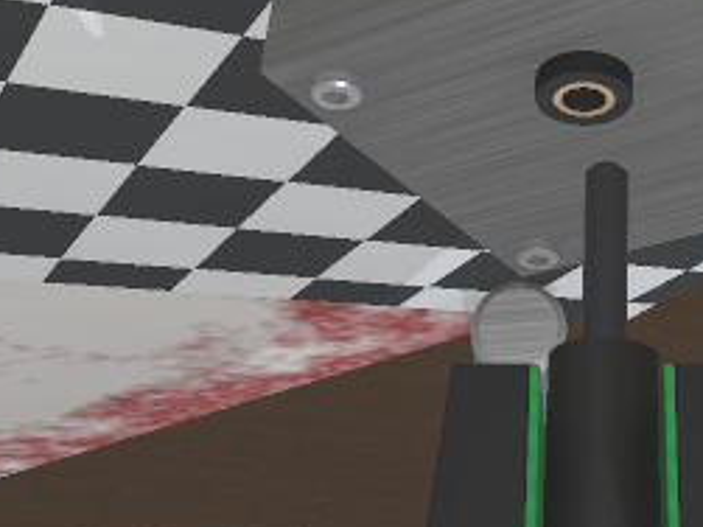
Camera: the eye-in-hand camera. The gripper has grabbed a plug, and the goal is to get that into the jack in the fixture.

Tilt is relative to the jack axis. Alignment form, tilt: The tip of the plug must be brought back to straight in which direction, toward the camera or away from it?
The tip must be brought back 3° away from the camera.
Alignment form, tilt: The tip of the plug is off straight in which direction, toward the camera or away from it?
The tip is off straight by 3° toward the camera.
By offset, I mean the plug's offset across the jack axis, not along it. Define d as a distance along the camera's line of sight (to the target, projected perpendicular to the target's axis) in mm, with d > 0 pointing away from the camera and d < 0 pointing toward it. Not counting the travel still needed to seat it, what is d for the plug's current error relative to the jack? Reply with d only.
-3.2
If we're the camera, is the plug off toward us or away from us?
toward us
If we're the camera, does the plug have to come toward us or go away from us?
away from us
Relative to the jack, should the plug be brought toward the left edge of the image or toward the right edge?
It should be brought toward the left edge.
